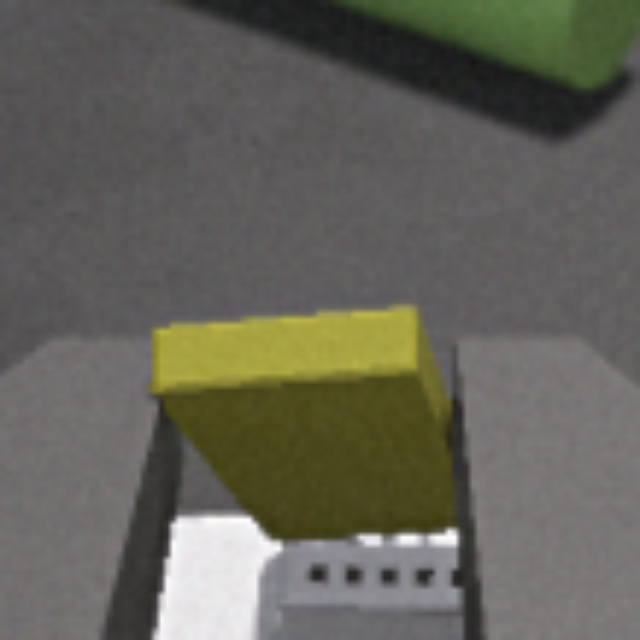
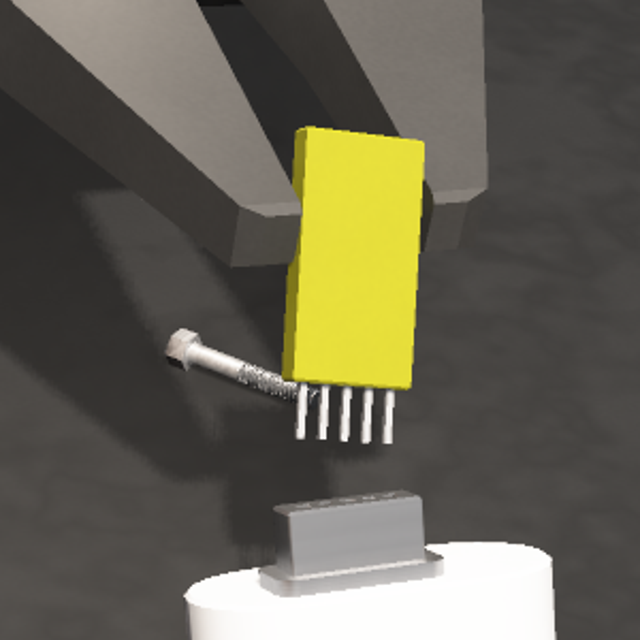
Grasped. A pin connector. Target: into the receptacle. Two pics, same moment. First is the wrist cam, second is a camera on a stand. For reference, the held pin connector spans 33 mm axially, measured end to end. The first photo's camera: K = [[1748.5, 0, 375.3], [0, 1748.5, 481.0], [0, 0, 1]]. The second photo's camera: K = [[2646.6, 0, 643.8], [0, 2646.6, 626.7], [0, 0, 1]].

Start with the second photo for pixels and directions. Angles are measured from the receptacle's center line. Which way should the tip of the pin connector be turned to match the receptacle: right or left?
Right

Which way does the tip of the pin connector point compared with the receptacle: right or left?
Left

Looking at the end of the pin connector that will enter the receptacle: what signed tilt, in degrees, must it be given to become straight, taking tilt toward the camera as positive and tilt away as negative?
-9.3°

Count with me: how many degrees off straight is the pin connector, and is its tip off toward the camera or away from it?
9.3 degrees, toward the camera.

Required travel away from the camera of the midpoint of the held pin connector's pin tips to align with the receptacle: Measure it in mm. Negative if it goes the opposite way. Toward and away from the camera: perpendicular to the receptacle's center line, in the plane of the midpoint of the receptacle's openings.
0.0

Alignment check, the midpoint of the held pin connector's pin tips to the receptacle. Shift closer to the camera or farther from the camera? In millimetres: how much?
0.0 mm
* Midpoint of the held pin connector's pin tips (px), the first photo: (389, 539)
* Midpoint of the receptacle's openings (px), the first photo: (389, 575)
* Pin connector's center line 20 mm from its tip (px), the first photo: (332, 438)
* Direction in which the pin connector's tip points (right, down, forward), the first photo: [0.17, 0.32, 0.93]
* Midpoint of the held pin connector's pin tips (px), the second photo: (343, 441)
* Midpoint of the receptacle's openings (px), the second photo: (347, 500)
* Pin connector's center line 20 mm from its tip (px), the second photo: (353, 257)
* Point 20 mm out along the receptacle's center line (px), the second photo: (335, 318)
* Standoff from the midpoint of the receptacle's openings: 6.6 mm
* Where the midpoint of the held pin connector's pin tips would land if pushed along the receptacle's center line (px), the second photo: (347, 500)
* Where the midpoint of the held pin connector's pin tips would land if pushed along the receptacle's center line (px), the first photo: (389, 575)
